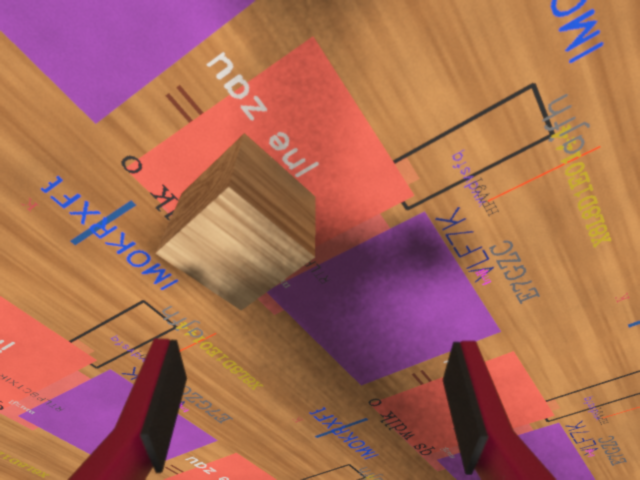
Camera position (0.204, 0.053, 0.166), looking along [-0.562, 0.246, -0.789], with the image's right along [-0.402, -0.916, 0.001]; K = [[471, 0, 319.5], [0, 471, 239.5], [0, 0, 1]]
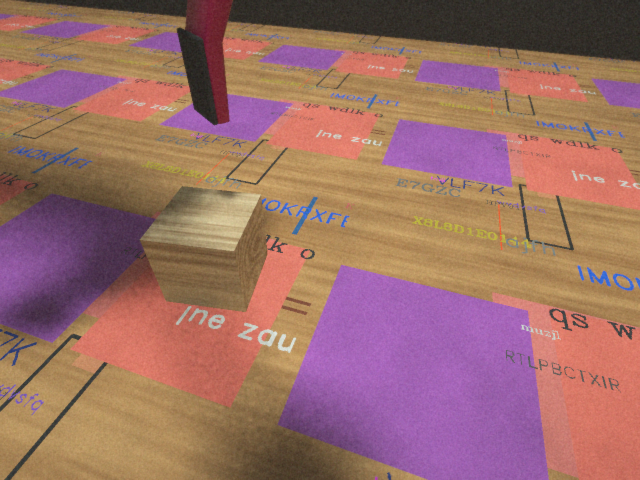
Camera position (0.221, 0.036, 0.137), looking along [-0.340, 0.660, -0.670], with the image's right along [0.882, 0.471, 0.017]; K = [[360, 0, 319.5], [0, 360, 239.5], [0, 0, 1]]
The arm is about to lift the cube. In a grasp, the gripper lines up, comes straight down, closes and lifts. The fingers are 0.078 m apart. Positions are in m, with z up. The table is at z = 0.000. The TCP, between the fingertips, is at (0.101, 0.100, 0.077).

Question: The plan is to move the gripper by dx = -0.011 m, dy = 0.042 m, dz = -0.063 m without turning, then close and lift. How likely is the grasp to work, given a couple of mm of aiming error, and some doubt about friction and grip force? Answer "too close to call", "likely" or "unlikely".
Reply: unlikely

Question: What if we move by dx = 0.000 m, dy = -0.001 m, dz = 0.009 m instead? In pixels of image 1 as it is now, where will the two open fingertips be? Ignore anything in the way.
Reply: (180, 384) and (458, 386)

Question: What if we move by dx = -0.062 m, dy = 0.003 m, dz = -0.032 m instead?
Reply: (276, 385) and (460, 386)

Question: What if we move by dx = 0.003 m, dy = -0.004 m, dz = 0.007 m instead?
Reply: (183, 368) and (465, 370)

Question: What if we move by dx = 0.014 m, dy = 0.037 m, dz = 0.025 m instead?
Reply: (8, 444) and (312, 446)
